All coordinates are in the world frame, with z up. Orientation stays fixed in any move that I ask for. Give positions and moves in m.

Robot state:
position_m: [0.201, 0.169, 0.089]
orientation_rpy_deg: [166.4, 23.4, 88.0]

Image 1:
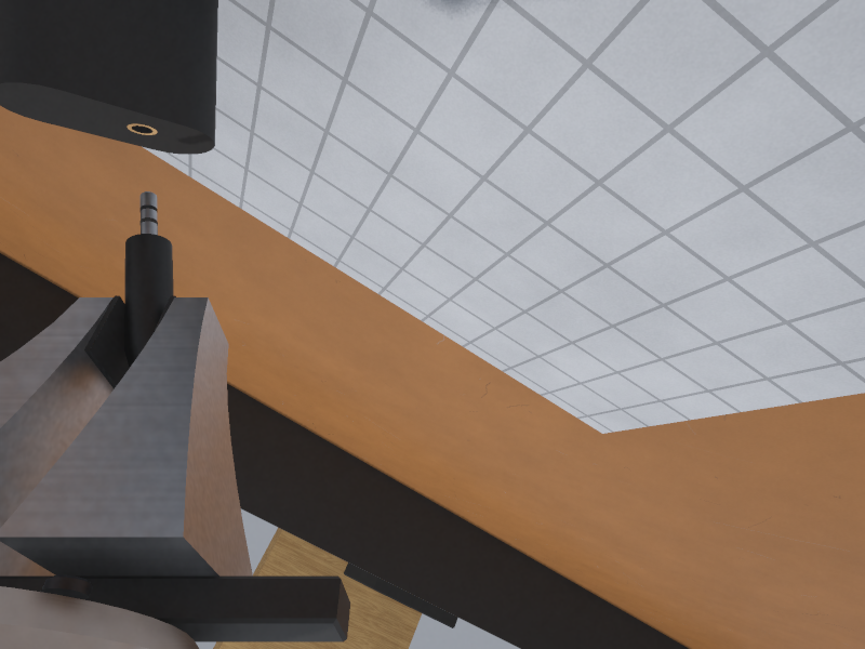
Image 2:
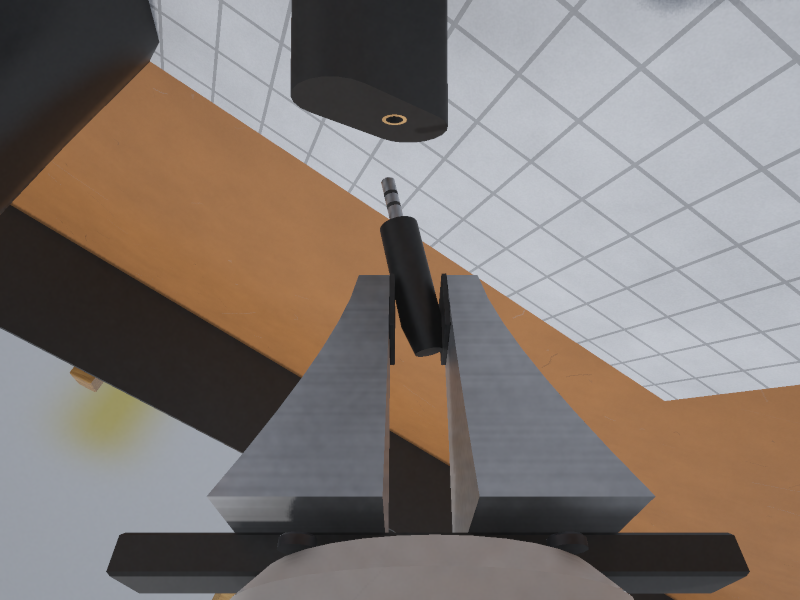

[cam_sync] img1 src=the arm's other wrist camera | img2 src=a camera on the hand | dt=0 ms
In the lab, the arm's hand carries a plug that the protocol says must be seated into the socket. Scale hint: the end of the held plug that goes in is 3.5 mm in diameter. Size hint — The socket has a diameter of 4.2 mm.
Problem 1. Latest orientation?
[166.4, 23.4, 88.0]
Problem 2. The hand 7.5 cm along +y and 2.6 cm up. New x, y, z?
[0.201, 0.244, 0.115]
